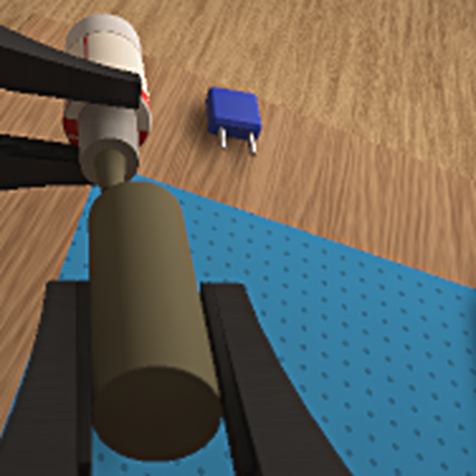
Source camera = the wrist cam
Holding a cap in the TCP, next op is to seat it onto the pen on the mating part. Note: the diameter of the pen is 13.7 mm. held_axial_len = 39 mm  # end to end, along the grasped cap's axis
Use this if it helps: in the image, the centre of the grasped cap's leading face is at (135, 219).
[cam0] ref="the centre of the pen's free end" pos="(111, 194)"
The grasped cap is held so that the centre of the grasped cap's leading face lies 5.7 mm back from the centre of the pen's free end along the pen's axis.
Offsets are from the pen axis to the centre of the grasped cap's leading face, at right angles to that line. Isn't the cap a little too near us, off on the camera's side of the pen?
No
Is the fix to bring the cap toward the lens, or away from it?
Toward the lens, 1 mm.
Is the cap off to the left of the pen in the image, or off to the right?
It's off to the right.
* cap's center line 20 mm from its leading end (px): (144, 305)
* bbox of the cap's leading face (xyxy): [87, 179, 182, 257]
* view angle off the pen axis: 39°
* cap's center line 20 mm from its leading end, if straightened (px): (144, 305)
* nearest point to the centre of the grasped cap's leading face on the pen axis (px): (113, 214)
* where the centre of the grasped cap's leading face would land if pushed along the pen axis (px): (133, 199)
